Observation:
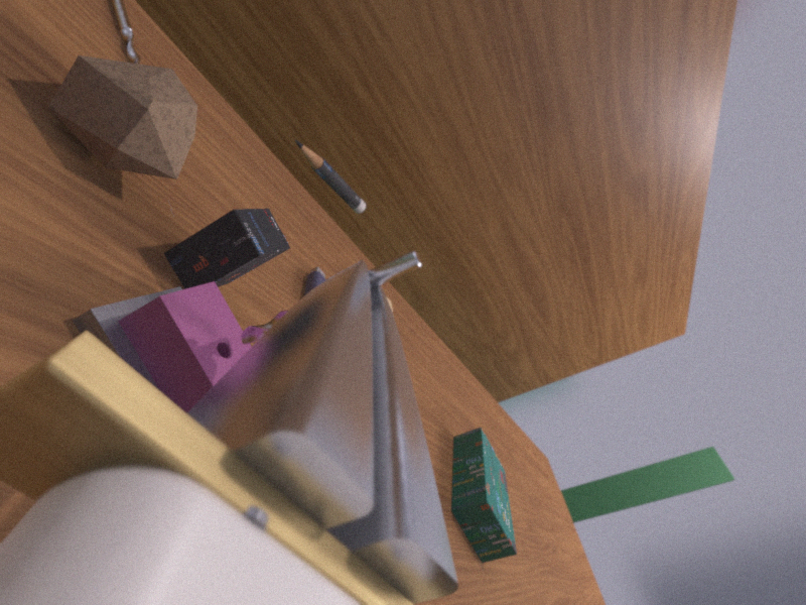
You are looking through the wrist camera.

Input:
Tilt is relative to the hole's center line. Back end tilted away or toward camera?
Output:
toward
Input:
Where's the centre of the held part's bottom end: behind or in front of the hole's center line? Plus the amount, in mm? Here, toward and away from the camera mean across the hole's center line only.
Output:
behind, 4.8 mm
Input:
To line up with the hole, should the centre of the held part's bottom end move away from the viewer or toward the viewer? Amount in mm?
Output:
toward, 4.8 mm
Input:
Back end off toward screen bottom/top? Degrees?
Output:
Toward screen bottom, 2°
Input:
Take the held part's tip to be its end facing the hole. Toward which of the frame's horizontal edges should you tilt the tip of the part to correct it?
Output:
Toward the bottom edge
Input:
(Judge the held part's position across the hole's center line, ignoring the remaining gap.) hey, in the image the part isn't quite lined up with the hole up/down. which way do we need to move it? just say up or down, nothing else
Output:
down
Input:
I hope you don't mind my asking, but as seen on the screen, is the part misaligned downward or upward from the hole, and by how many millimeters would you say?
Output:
Upward, 0.7 mm
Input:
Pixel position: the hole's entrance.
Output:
(224, 349)
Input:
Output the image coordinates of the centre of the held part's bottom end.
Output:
(244, 337)
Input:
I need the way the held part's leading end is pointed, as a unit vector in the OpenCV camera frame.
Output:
[-0.88, 0.37, 0.29]
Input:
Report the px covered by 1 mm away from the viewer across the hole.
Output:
1.7
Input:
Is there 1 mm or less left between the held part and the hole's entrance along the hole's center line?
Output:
no
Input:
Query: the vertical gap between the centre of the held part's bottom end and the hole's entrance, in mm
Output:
7.1 mm
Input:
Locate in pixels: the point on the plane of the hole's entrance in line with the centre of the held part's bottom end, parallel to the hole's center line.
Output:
(231, 344)
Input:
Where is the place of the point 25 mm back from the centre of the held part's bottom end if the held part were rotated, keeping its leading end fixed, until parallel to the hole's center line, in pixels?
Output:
(292, 312)
